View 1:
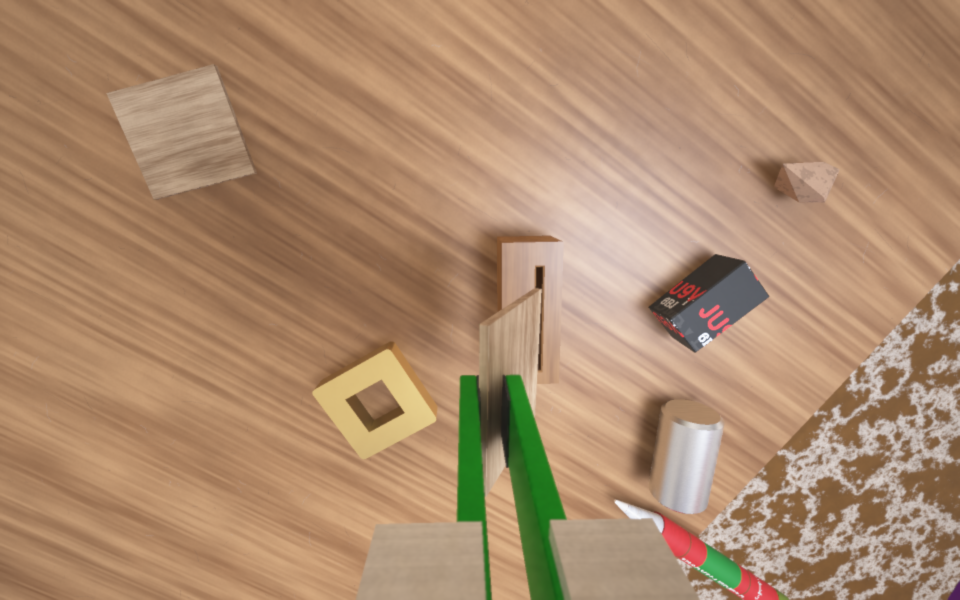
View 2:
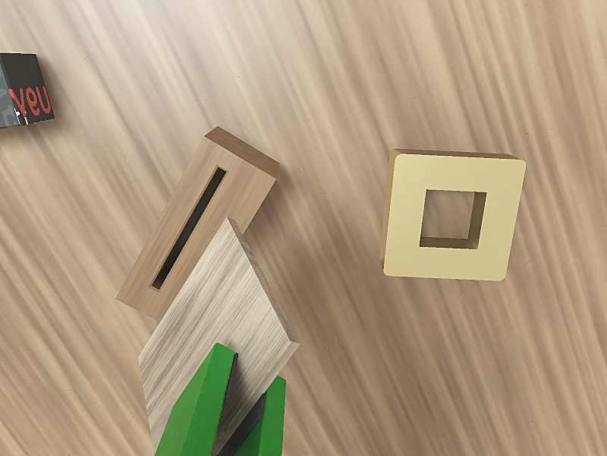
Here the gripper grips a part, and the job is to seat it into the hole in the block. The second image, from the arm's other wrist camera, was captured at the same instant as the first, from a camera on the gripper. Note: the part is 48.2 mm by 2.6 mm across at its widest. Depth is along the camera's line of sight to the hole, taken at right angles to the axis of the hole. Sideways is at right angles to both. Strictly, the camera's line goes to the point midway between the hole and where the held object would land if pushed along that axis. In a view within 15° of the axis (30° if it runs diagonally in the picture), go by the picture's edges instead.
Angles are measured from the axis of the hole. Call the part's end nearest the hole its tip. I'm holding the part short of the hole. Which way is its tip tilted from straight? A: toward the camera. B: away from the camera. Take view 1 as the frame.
B
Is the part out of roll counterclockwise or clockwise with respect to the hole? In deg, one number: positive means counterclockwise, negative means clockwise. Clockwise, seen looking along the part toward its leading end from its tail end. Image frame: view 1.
-2
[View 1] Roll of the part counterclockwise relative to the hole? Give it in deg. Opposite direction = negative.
-2
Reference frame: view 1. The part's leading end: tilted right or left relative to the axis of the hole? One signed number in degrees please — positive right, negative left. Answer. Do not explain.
23
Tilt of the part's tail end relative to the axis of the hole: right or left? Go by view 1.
left
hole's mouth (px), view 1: (538, 320)
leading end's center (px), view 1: (534, 354)
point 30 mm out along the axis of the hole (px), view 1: (553, 344)
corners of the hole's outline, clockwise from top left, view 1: (536, 267), (543, 266), (541, 371), (534, 371)
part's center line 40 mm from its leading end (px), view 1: (491, 405)
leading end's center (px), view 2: (184, 291)
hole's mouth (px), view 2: (187, 231)
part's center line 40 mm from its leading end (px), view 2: (221, 410)
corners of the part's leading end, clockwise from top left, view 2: (226, 216), (234, 219), (146, 358), (137, 356)
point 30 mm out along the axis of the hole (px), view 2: (163, 265)
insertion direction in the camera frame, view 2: [0.00, -0.31, 0.95]
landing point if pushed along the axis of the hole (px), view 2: (209, 242)
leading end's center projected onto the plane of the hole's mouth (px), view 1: (520, 322)
